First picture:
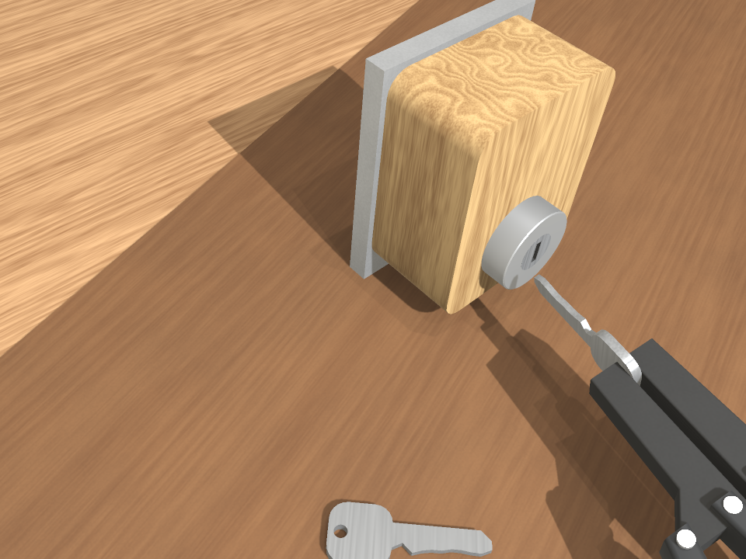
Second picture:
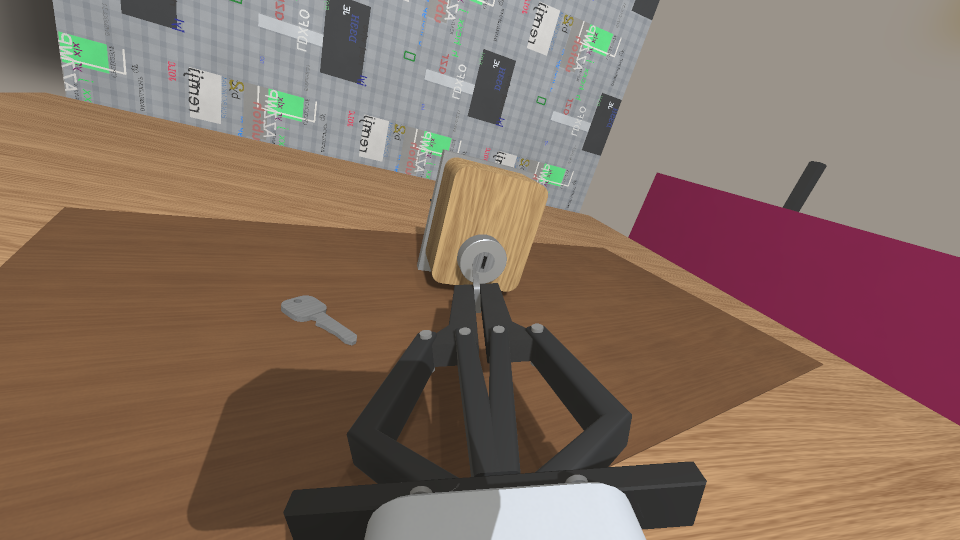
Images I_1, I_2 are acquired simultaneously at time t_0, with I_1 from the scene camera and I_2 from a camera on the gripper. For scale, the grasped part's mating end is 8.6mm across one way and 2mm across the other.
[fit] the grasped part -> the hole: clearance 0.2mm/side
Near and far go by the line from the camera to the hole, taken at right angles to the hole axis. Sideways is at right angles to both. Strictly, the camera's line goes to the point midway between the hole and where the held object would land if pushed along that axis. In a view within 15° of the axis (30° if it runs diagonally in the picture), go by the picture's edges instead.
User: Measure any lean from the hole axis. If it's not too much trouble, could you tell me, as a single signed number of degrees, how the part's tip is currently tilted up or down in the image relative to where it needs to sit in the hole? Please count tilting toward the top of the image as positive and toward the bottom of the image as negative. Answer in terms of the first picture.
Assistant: +9°
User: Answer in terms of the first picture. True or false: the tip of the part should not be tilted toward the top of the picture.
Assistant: True
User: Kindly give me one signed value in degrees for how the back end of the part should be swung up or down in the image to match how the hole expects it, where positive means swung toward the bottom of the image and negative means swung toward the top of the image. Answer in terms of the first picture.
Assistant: -9°
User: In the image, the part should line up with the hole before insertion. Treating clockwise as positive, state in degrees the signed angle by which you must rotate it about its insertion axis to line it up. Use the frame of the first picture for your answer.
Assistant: +17°
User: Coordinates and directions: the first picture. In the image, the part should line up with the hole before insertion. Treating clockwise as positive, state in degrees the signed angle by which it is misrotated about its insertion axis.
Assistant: -17°
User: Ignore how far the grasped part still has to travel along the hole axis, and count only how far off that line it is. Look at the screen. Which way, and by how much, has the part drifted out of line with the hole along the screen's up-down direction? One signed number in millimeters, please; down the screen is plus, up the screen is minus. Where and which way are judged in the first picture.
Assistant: +6.6 mm
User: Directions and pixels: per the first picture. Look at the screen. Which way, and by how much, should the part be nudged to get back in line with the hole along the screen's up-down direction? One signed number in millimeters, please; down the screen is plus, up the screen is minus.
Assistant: -6.6 mm
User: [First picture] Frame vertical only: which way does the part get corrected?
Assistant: Toward the top
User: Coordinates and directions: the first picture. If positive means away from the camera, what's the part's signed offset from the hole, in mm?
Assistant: -5.8 mm
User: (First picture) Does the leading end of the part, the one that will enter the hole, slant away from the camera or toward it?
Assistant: away
